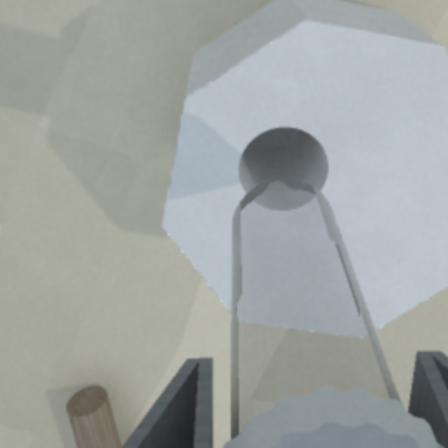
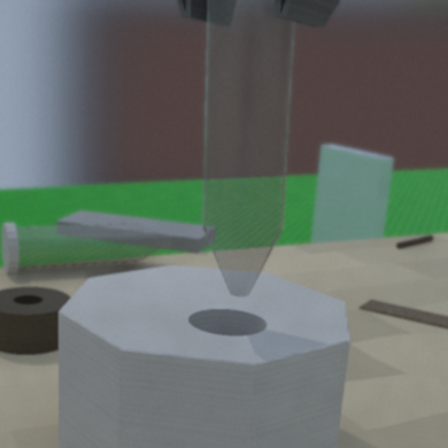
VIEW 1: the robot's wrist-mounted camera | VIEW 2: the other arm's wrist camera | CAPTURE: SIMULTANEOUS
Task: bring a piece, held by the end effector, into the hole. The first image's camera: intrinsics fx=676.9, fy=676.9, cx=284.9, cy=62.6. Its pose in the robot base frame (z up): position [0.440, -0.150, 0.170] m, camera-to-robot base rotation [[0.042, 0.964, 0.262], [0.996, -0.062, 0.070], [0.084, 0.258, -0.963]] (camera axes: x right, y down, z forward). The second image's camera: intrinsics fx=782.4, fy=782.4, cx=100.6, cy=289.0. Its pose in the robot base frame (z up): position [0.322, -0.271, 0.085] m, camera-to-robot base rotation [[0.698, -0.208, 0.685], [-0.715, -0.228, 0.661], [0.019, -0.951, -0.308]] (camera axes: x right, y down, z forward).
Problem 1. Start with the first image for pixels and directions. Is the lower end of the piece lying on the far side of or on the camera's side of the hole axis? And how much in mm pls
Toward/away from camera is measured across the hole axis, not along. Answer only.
1.6 mm to the far side
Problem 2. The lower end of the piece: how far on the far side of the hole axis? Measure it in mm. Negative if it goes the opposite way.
+1.6
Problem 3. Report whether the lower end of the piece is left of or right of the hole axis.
Left
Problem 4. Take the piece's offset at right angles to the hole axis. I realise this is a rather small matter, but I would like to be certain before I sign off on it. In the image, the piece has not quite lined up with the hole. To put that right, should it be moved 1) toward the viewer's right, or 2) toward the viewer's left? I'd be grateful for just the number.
1
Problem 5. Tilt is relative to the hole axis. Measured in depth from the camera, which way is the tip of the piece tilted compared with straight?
Away from the camera
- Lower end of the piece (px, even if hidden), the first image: (277, 192)
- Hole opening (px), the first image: (283, 169)
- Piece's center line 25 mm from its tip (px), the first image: (284, 234)
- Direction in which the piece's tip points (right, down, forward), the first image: [-0.08, -0.19, 0.98]
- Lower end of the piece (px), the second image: (239, 293)
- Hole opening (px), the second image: (227, 321)
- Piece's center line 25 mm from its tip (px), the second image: (242, 215)
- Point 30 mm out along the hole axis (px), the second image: (234, 228)
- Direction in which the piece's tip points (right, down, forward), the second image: [0.03, 0.93, 0.36]
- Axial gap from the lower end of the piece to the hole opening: 9.6 mm
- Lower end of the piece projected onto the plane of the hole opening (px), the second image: (237, 322)
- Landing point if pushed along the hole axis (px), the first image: (274, 176)
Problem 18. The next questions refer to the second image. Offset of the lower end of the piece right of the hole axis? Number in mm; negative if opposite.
+3.1
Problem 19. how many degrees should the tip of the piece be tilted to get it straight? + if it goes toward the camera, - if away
+3°
